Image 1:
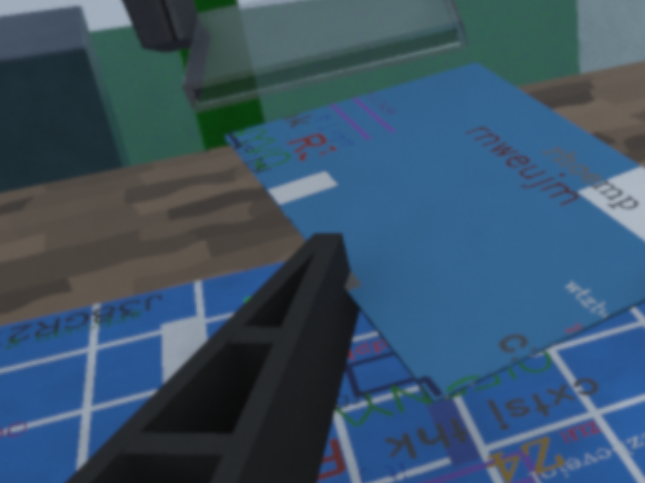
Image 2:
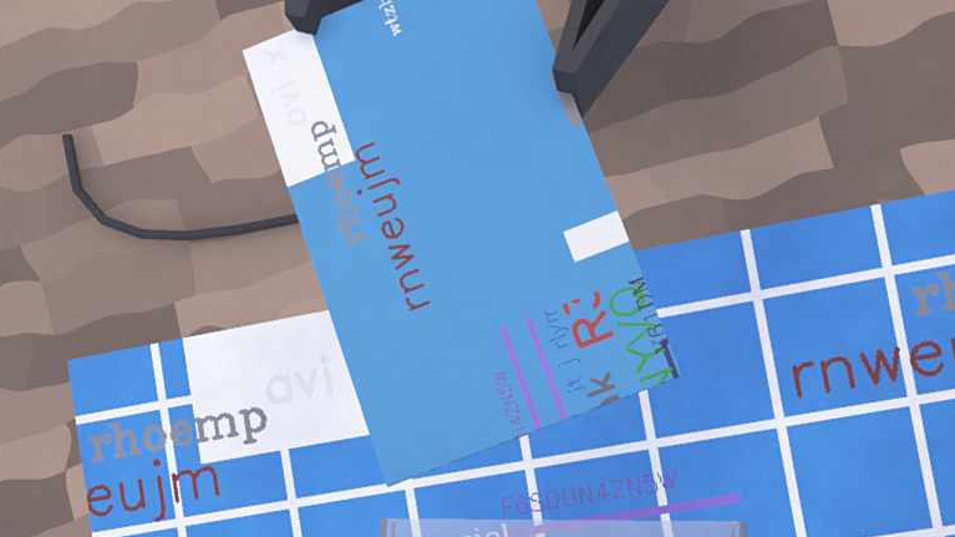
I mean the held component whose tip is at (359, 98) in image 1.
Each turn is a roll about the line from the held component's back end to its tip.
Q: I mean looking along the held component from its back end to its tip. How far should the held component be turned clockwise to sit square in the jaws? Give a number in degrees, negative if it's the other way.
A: 2
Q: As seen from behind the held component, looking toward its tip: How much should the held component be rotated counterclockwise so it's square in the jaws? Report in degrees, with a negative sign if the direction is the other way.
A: -2
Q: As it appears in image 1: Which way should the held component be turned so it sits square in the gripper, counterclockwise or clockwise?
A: Clockwise
